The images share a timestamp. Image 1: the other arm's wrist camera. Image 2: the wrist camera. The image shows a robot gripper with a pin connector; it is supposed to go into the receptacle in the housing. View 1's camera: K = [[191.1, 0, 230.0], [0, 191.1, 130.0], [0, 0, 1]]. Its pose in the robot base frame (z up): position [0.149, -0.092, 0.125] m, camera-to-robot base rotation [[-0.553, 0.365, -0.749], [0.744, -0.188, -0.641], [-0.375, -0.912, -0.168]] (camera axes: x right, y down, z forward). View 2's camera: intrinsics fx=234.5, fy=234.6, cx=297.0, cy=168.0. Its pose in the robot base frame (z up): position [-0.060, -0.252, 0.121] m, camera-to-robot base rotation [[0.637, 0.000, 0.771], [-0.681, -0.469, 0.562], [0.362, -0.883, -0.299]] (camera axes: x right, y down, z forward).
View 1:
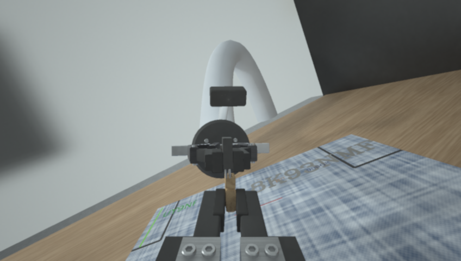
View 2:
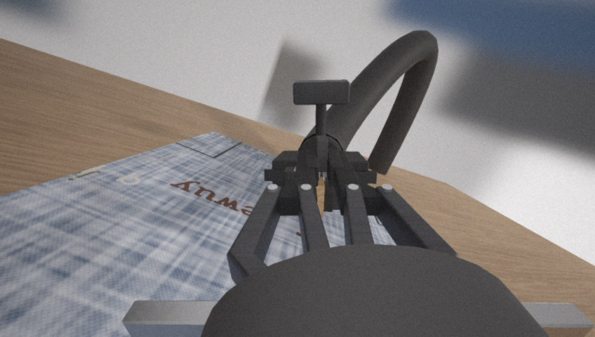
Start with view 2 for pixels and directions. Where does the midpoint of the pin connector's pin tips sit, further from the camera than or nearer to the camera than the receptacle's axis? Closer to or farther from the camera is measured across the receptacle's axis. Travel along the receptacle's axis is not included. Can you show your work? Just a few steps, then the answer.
View 2: leading end at [320, 177], receptacle at [318, 181]
View 1: leading end at [227, 176], receptacle at [229, 175]
Let g be the gap along the axis, d the offset away from view 2's camera, and s the offset to the right in view 2
s ≈ 1.4 mm
In view 2 it looks 2.8 mm out along the axis: 0.88 g + 0.47 d = 2.8
In view 1 it looks -0.8 mm out along the axis: 0.96 g - 0.26 d = -0.8
Solving: g = 0.5 mm, d = 5.0 mm
=> Further
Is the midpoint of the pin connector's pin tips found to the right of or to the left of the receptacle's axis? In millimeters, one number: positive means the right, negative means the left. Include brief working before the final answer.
Leading end at [320, 177], receptacle at [318, 181]
Gap along the axis ≈ 0.5 mm
Pushed straight in, it lands at [320, 177]
Its miss has a component of 2.2 px to the right
Scale that way ≈ 1.58 px/mm
Offset = 2.2 / 1.58 = 1.4 mm
=> +1.4
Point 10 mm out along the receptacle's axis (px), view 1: [229, 161]
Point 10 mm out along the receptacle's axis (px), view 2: [318, 166]
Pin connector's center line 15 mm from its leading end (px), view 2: [321, 155]
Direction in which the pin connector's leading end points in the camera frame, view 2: [0.01, 0.91, 0.42]
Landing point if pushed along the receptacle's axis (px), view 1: [227, 177]
